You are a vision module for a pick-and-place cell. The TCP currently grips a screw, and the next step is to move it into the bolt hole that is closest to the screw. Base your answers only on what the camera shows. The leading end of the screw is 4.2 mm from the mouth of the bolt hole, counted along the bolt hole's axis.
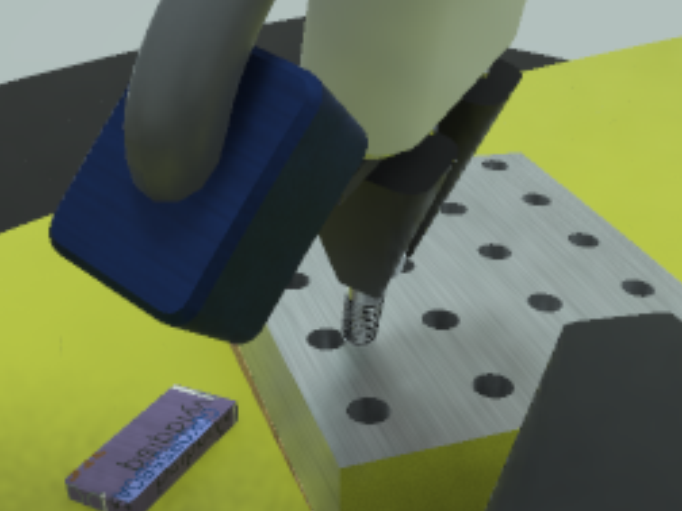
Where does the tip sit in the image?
(358, 333)
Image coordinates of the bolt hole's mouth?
(326, 339)
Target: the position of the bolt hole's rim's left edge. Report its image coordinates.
(306, 338)
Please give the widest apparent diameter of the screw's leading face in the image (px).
37
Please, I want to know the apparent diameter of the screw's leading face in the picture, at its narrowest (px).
26
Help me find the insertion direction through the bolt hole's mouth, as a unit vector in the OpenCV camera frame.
[-0.08, 0.80, 0.59]
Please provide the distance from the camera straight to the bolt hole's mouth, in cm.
30.2 cm
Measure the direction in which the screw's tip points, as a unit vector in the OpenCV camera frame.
[-0.20, 0.63, 0.75]
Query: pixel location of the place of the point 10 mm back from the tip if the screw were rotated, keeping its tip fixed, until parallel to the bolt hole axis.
(358, 306)
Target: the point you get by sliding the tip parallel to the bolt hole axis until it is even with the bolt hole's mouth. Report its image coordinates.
(357, 345)
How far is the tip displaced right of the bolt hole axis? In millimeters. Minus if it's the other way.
10
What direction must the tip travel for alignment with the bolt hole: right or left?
left
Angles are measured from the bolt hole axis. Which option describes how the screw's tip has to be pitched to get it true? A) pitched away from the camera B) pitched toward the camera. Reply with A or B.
B
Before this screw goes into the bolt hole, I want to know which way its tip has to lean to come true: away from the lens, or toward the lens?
Toward the lens
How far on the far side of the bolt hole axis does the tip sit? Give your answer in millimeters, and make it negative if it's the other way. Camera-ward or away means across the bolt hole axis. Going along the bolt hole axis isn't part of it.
-3
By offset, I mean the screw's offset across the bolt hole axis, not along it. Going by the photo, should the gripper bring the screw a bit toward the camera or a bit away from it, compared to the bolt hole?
A bit away from the camera, 3 mm.
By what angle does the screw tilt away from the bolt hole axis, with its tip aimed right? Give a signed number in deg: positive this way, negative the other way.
-6
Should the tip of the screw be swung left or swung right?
It should be swung right.
